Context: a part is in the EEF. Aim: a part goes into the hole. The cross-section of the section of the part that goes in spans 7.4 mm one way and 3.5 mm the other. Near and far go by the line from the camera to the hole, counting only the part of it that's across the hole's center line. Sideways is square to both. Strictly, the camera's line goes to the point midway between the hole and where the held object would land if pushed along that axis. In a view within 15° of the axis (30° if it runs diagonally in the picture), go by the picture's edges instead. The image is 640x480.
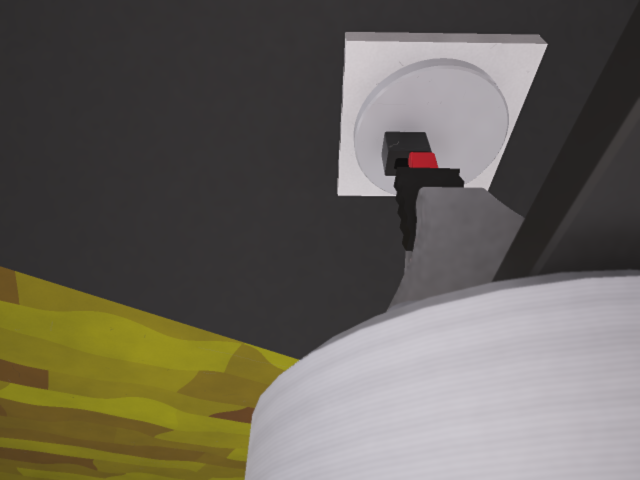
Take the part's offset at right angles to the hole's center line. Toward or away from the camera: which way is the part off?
Toward the camera

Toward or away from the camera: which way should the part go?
Away from the camera

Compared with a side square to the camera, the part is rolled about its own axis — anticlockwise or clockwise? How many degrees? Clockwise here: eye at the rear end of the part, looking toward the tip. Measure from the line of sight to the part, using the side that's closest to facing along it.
Clockwise, 22°

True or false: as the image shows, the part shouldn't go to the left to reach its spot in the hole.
False

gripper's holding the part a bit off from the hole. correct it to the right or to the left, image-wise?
to the left
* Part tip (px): (421, 157)
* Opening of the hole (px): (407, 163)
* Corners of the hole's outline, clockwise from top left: (395, 158), (422, 158), (419, 169), (393, 169)
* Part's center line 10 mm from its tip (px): (426, 178)
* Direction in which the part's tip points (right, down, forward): [0.03, -0.74, 0.67]
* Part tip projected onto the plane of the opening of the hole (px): (419, 152)
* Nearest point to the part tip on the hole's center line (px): (408, 168)
